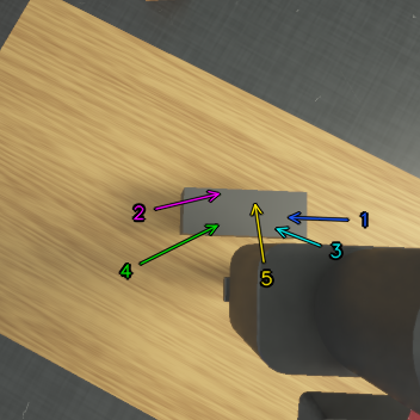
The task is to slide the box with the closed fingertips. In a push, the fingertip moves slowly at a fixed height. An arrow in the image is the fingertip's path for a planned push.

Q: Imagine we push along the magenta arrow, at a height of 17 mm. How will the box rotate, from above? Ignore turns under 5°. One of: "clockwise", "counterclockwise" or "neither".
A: clockwise
